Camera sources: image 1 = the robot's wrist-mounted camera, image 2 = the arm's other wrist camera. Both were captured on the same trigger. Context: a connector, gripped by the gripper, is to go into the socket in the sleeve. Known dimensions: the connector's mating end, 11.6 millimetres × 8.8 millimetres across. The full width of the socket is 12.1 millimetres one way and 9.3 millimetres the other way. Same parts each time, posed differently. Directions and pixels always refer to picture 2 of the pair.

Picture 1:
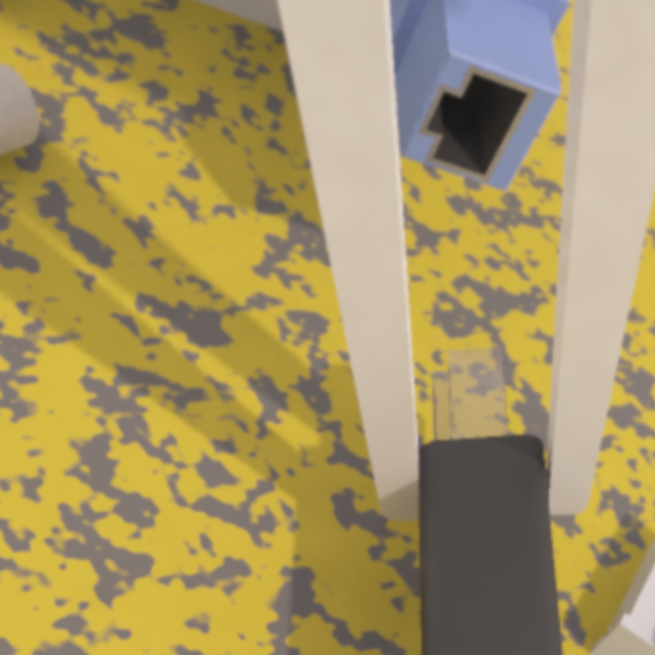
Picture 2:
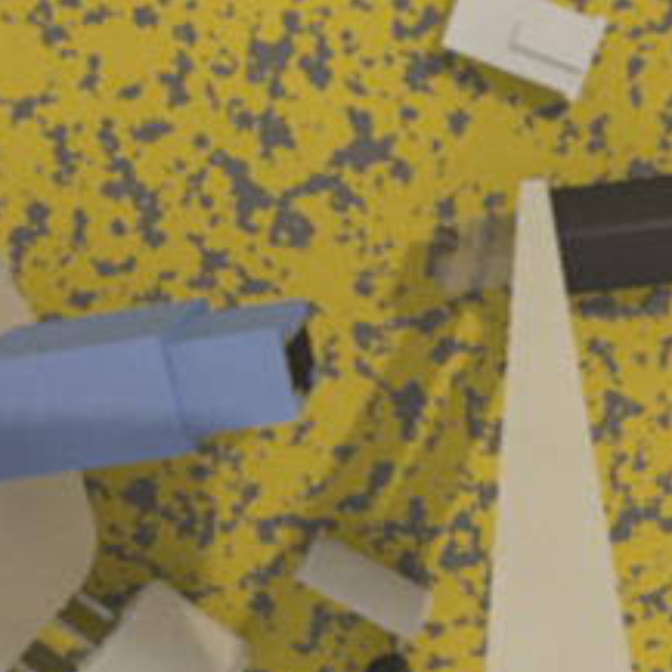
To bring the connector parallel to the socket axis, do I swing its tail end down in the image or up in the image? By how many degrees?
Up, 2.1°
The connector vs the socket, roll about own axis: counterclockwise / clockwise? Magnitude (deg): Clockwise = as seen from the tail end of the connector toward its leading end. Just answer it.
Counterclockwise, 28.0°
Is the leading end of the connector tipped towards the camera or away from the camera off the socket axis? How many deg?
Towards, 0.3°
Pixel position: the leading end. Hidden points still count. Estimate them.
x=438, y=256
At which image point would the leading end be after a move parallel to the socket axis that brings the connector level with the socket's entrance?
x=322, y=274

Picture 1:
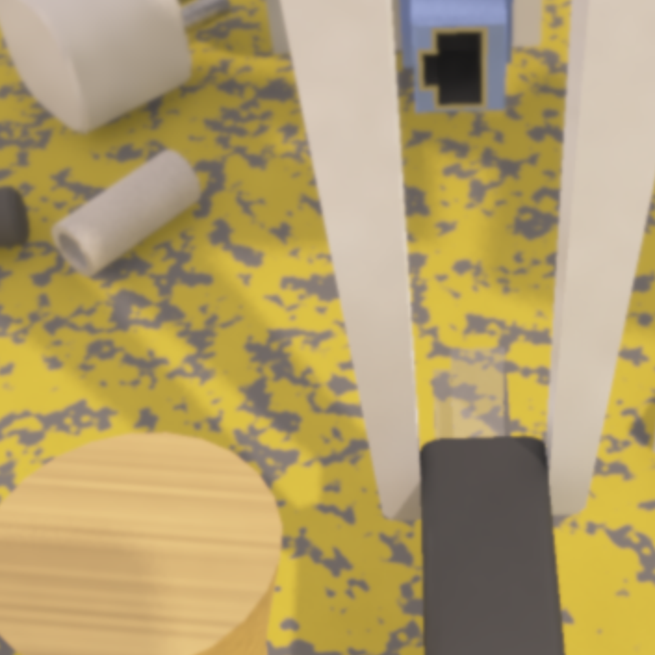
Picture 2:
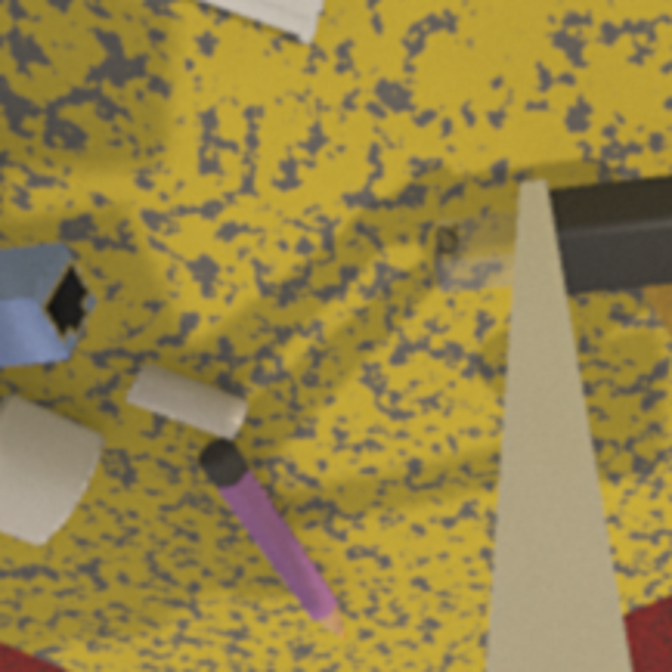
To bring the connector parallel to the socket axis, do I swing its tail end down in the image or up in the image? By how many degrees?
0.0°
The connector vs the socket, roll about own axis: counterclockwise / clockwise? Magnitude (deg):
0.0°
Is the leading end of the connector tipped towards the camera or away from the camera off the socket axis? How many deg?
0.0°
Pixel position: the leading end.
x=438, y=256
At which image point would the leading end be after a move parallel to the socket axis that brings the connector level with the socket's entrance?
x=67, y=299

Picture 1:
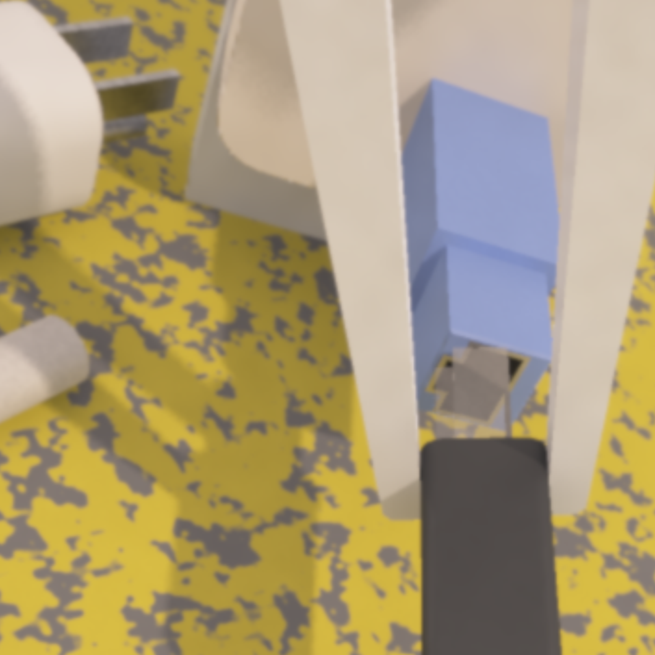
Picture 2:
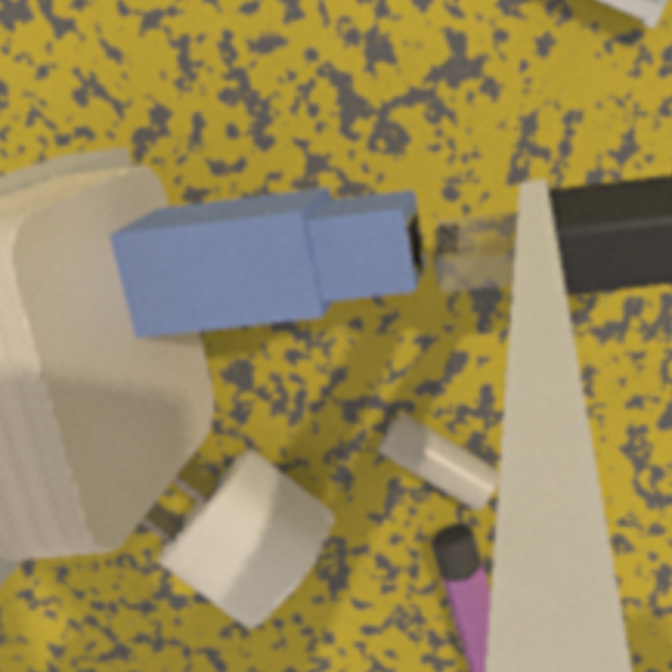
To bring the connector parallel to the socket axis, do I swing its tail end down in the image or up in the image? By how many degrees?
Up, 0.1°
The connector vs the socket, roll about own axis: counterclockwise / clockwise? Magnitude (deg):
Counterclockwise, 21.9°
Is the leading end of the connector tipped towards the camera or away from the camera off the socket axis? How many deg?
Towards, 1.2°
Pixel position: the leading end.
x=438, y=256
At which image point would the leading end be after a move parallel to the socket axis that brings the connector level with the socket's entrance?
x=413, y=259
